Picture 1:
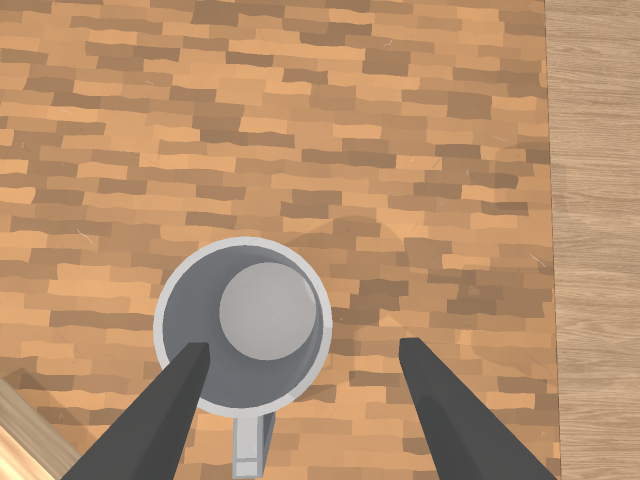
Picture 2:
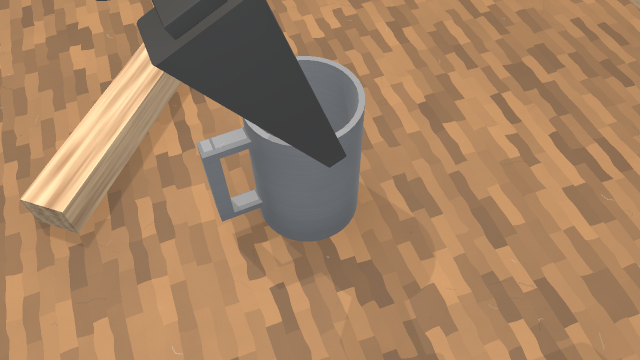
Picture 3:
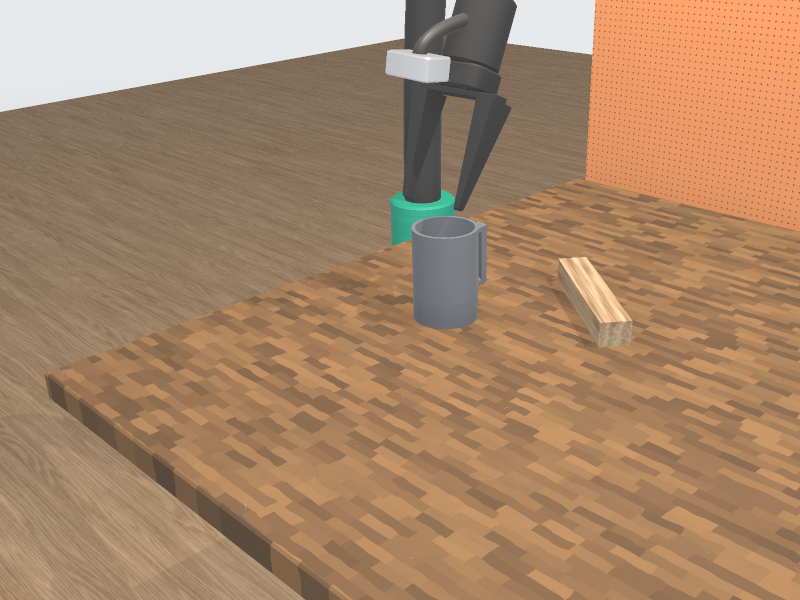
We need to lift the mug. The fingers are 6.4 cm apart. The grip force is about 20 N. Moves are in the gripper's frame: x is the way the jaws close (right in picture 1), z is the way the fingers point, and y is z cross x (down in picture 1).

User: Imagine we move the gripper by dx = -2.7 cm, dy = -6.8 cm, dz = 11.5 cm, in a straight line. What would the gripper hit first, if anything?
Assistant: The mug

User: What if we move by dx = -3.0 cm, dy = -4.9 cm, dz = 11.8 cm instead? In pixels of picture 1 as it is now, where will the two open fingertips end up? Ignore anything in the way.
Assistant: (197, 165) and (306, 165)

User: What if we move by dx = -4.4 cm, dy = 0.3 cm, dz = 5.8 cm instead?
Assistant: (146, 287) and (280, 285)

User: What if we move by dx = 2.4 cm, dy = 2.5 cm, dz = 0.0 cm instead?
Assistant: (284, 411) and (459, 406)

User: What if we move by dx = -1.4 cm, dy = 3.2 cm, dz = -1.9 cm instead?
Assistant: (157, 475) and (362, 468)
